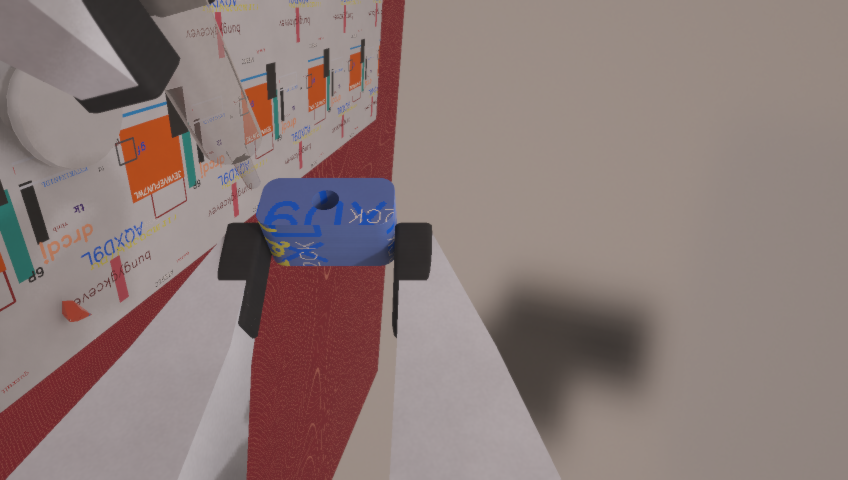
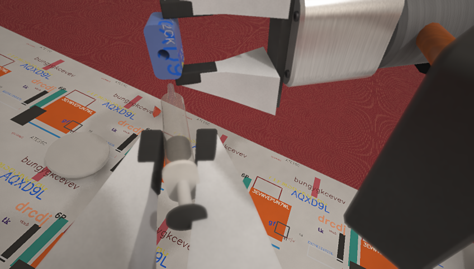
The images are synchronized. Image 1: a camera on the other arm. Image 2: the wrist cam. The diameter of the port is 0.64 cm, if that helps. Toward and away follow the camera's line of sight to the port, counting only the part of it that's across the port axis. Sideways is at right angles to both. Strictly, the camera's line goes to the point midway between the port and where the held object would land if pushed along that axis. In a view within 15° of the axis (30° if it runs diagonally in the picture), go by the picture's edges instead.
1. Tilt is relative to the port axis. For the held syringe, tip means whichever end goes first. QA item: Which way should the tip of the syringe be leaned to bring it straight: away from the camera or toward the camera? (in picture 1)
The tip should be leaned 13° toward the camera.
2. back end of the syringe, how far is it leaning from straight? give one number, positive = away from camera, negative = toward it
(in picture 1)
-13°
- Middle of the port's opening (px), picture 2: (163, 54)
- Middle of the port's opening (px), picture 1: (325, 199)
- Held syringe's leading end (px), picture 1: (253, 182)
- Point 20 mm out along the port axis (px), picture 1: (309, 132)
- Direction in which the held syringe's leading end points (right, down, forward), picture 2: [-0.24, -0.66, 0.71]
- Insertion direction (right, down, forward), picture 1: [0.00, 0.62, 0.78]
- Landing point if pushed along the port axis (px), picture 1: (262, 206)
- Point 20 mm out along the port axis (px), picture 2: (156, 76)
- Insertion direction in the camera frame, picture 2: [-0.03, -0.72, 0.70]
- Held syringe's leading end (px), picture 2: (170, 85)
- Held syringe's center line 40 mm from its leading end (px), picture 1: (177, 33)
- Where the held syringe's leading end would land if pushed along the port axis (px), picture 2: (172, 77)
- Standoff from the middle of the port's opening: 7.9 mm
